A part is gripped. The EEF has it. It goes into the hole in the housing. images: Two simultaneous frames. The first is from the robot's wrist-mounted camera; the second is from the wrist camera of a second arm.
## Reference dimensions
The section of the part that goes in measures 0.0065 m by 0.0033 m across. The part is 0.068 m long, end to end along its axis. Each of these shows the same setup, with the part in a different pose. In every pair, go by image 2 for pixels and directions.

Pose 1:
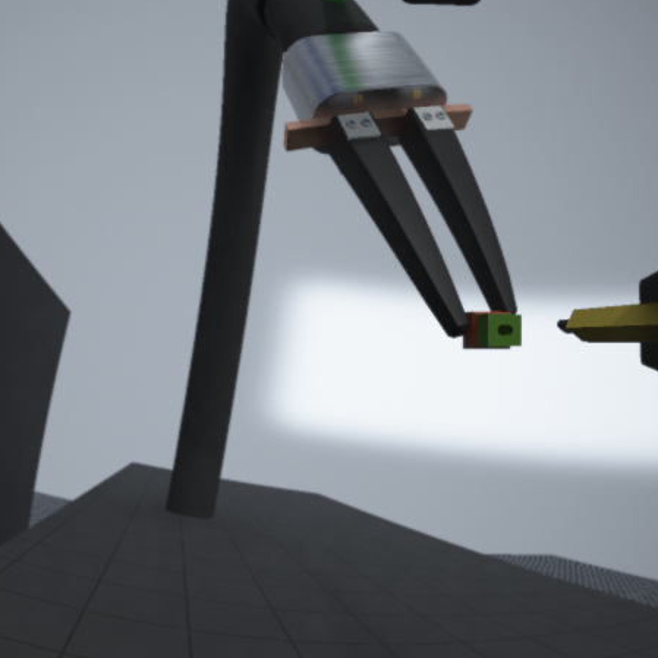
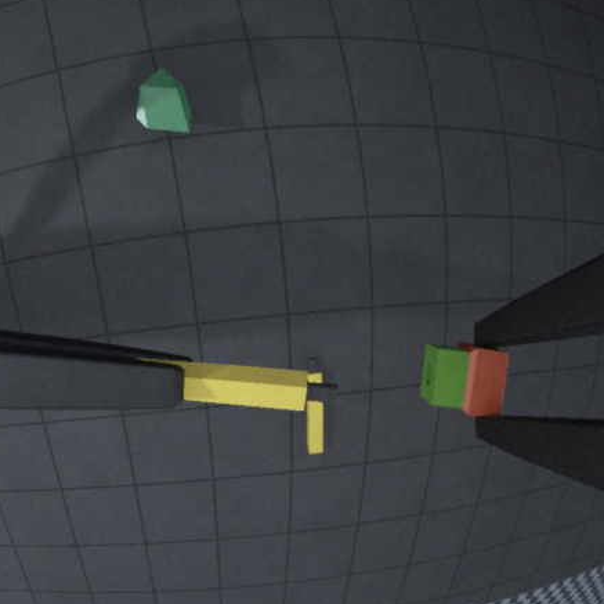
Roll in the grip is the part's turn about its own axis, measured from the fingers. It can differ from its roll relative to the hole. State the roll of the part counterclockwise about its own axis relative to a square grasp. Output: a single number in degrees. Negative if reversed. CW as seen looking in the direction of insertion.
-31
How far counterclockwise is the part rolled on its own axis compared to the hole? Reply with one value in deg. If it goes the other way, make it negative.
-31
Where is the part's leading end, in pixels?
(336, 394)

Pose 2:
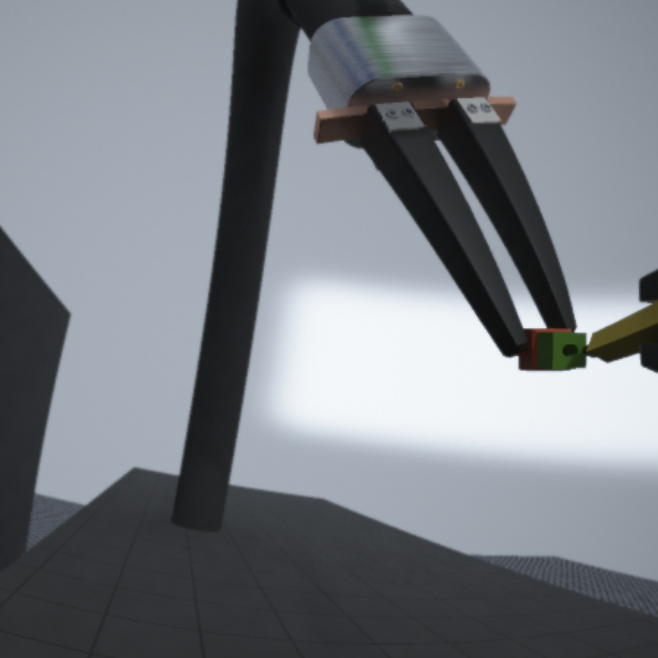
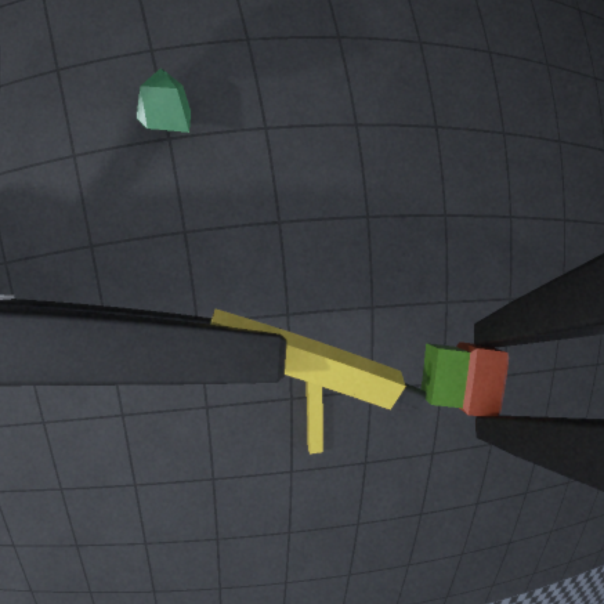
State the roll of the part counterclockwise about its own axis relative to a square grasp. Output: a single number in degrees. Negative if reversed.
-25
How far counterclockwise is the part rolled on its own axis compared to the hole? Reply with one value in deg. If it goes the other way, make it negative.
-26
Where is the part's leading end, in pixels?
(420, 399)
